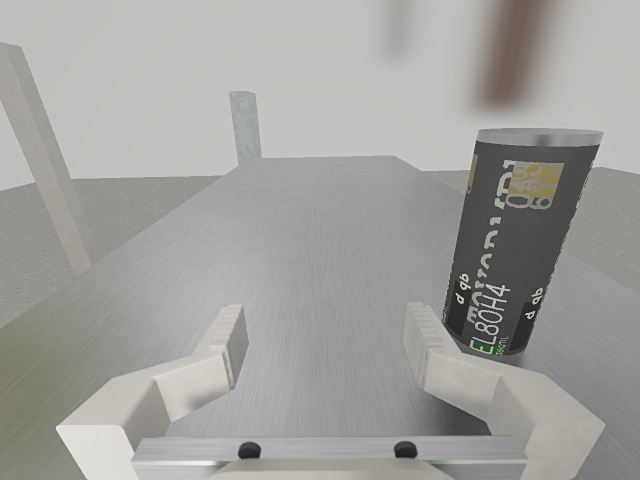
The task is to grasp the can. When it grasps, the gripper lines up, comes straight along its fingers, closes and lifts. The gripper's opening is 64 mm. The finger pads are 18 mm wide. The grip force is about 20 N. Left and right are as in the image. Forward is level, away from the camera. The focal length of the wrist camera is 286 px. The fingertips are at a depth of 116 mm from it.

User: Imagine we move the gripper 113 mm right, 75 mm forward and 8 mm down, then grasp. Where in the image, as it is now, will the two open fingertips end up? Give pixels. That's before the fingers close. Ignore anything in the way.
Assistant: (447, 253) and (547, 252)

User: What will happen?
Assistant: It's held firmly, and lifts cleanly.

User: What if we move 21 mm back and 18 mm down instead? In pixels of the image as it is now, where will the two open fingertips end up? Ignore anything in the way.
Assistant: (239, 402) and (415, 401)

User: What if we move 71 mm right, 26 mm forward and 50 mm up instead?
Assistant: (415, 185) and (571, 182)
